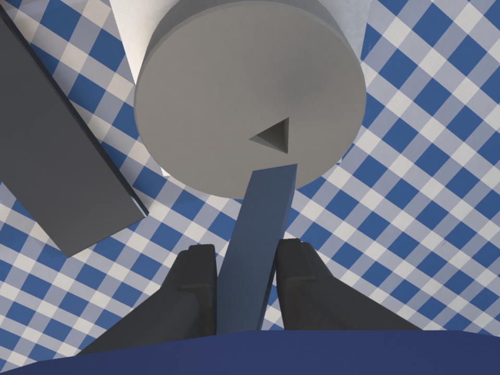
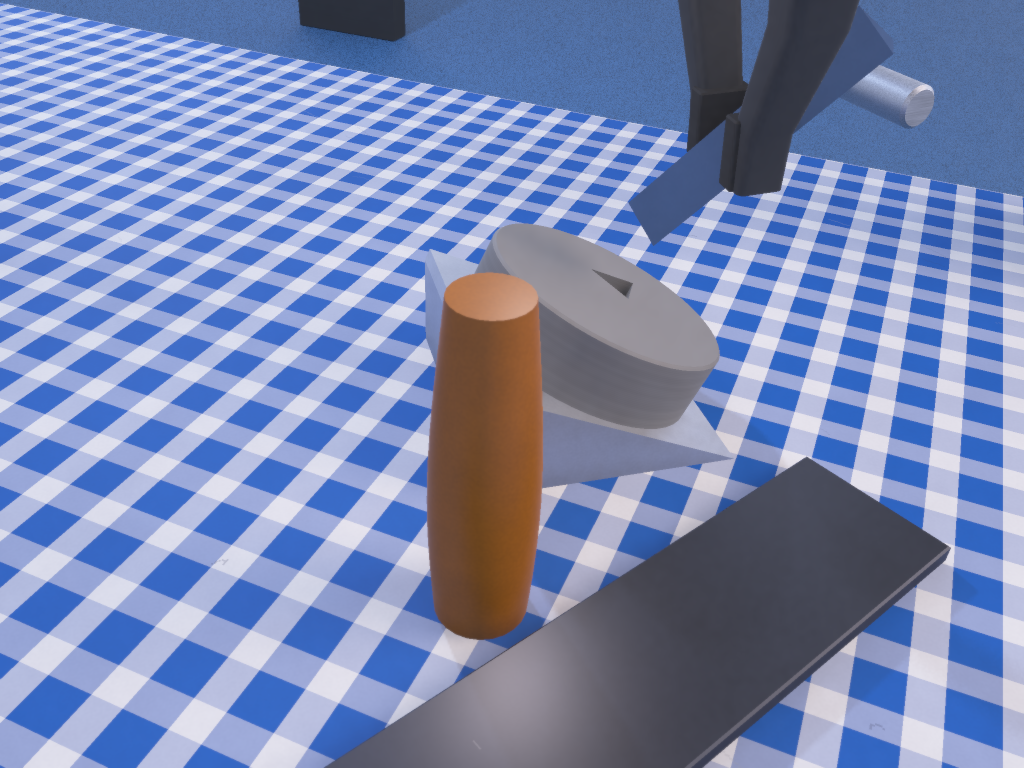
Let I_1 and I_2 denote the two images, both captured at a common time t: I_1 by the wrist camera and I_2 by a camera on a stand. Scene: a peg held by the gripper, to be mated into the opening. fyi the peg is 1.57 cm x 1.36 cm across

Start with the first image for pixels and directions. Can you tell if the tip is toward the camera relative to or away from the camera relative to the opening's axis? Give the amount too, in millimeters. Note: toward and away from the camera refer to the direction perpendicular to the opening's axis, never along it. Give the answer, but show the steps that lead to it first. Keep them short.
The first image: tip at [281, 176], opening at [275, 137]
The second image: tip at [648, 225], opening at [617, 283]
Let g be the gap along the axis, d the offset away from the first image's camera, and s the offset to the right in the first image
s ≈ -0.2 mm
In the first image it looks 12.1 mm out along the axis: 0.62 g + 0.78 d = 12.1
In the second image it looks 19.7 mm out along the axis: 0.95 g + 0.2 d + 0.22 s = 19.7
Solving: g = 21.0 mm, d = -1.2 mm
Answer: toward, 1.2 mm

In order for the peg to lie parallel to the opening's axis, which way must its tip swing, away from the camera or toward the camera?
away

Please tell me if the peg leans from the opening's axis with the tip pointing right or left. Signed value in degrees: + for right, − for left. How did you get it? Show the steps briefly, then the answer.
Tip at [281, 176]
30 mm back along its center line: [256, 266]
If it were straight, that would be at [295, 259]
The difference has a component of 40.9 px left
At about 3.9 px/mm, that's 40.9 / 3.9 = 10.5 mm
Its rear end leans asin(10.5 / 30) = 20° that way, so its tip points right
Answer: +20
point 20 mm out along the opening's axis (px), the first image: [282, 176]
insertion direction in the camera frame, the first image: [-0.06, -0.71, 0.70]
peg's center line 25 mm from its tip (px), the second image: [712, 172]
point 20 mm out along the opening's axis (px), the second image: [649, 228]
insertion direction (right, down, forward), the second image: [-0.44, 0.79, 0.44]
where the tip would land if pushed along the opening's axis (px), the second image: [614, 283]
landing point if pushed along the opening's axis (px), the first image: [274, 134]

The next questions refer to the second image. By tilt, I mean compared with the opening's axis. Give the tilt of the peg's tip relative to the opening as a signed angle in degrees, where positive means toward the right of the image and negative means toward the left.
-19°
